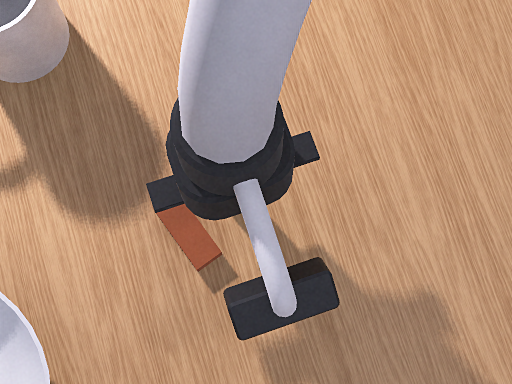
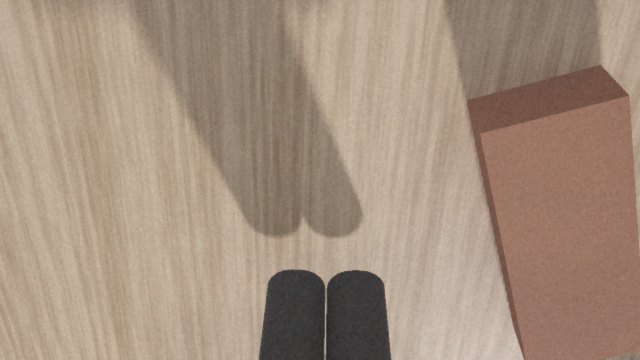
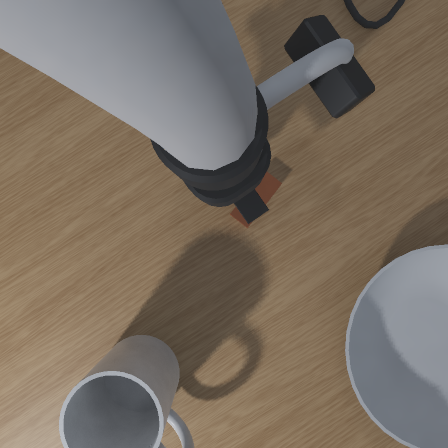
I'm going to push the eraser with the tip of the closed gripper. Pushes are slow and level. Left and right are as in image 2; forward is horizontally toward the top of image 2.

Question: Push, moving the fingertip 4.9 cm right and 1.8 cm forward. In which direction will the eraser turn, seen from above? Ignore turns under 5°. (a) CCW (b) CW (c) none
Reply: b

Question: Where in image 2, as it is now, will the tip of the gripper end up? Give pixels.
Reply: [624, 205]
